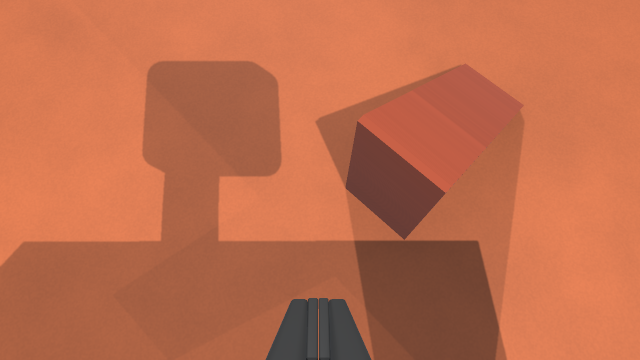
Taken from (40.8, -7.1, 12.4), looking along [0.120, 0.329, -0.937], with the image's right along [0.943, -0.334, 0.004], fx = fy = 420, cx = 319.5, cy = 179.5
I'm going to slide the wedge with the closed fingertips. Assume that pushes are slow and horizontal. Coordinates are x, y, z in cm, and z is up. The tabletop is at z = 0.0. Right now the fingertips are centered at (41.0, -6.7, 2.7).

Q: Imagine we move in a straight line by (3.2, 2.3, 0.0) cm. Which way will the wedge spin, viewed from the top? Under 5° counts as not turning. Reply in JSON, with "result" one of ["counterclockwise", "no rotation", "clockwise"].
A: {"result": "no rotation"}

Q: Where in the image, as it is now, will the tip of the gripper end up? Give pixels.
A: (409, 176)

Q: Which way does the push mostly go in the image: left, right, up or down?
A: up

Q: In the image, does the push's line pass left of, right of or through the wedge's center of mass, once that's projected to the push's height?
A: Through it
